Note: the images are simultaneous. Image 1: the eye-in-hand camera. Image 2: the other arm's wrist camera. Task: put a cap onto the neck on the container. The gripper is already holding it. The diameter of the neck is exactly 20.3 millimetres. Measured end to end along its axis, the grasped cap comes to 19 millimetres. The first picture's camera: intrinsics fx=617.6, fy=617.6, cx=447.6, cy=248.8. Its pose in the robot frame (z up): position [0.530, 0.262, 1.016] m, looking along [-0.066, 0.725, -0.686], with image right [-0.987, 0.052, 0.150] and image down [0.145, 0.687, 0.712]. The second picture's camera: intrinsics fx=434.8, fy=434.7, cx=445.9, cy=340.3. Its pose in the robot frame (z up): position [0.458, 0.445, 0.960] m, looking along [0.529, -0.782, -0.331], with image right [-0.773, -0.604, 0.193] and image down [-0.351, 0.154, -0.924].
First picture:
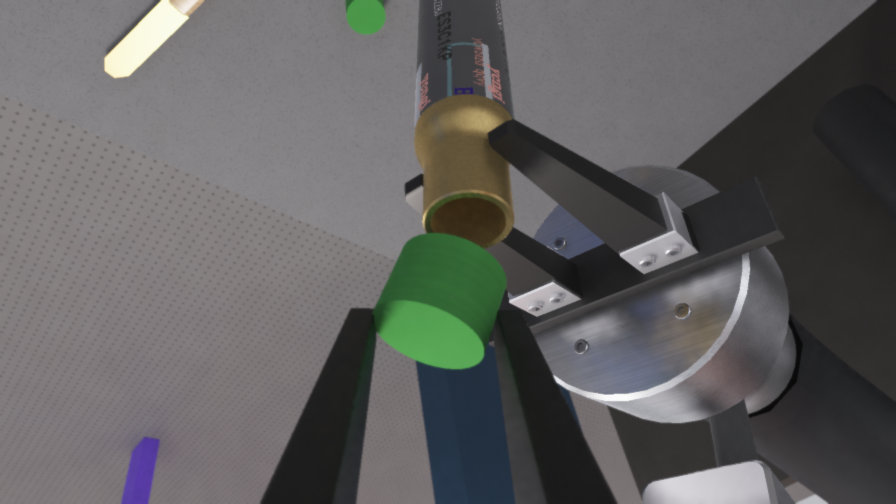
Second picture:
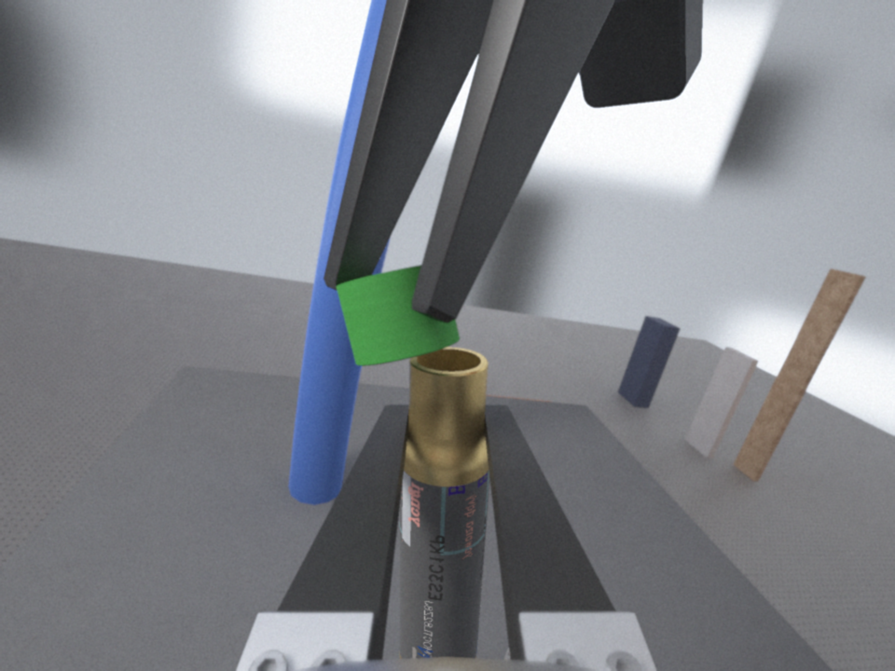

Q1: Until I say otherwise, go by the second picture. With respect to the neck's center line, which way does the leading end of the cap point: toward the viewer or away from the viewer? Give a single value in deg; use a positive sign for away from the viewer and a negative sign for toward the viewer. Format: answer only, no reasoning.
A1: -12
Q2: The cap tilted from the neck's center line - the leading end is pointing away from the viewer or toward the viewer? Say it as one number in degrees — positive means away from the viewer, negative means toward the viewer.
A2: -12
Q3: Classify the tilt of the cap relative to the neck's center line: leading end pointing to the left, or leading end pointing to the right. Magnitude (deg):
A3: 14 degrees right
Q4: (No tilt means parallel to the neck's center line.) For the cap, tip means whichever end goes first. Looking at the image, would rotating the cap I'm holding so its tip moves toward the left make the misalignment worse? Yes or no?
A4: No
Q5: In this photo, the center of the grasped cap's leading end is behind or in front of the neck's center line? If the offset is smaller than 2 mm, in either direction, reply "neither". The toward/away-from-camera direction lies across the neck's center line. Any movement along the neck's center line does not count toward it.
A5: in front
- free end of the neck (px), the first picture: [468, 223]
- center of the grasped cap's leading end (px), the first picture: [453, 269]
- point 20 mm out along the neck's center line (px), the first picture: [471, 298]
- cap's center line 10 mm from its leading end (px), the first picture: [439, 304]
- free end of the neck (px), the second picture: [448, 359]
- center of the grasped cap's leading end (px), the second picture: [408, 351]
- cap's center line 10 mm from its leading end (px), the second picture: [398, 311]
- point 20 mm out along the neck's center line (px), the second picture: [451, 282]
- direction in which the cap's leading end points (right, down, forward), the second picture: [0.22, 0.97, 0.11]
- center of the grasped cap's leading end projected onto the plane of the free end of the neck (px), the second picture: [408, 367]
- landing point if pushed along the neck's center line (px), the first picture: [453, 255]
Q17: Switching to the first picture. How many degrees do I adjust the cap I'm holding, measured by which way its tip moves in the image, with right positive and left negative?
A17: -19°
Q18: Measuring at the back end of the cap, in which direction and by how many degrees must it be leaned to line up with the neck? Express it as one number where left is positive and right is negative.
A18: -19°
